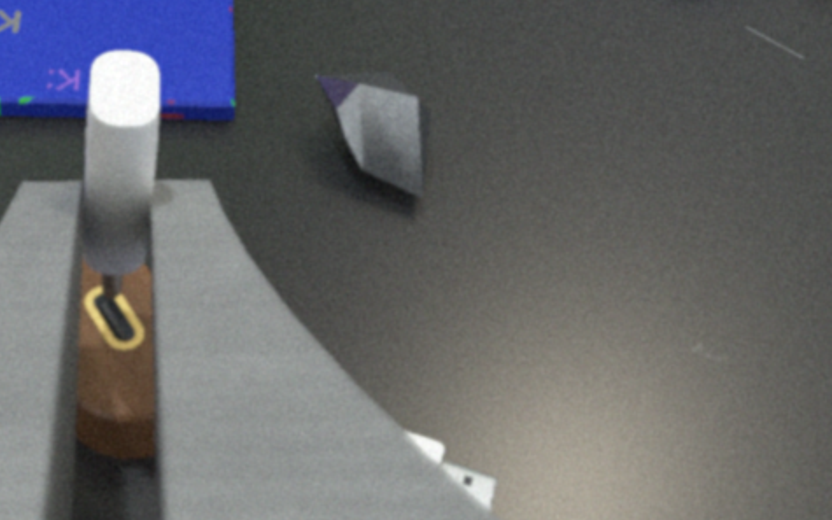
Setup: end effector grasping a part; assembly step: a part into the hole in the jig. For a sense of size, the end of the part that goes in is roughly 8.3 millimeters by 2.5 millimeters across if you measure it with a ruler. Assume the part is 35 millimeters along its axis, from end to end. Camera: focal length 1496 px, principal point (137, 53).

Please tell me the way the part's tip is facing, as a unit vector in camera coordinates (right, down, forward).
[-0.05, 0.66, 0.75]
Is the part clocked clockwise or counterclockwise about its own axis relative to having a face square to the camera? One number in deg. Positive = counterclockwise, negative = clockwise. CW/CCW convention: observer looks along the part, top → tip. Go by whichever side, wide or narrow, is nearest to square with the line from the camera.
3
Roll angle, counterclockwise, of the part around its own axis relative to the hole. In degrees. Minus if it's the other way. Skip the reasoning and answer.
-27
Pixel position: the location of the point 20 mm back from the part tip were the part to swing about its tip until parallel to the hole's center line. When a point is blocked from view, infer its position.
(108, 157)
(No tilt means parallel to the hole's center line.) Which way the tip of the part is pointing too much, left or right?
It points too much to the left.
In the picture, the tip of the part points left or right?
left
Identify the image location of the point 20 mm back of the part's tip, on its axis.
(118, 174)
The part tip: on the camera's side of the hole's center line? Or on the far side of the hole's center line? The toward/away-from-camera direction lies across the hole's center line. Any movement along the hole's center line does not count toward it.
Camera's side
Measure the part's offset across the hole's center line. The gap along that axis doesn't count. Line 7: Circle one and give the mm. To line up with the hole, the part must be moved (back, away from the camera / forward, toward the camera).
Back, away from the camera, 1.0 mm
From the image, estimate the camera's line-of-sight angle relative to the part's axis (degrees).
33
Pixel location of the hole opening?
(114, 317)
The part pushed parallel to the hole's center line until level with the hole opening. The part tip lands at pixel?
(112, 323)
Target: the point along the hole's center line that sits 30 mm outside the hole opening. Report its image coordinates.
(109, 153)
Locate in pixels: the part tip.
(111, 271)
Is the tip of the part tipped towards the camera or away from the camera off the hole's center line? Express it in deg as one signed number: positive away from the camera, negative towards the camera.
7
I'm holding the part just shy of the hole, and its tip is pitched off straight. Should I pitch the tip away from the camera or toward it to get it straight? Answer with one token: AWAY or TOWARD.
TOWARD
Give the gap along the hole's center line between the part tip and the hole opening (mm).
10.3
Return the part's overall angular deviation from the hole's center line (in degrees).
8
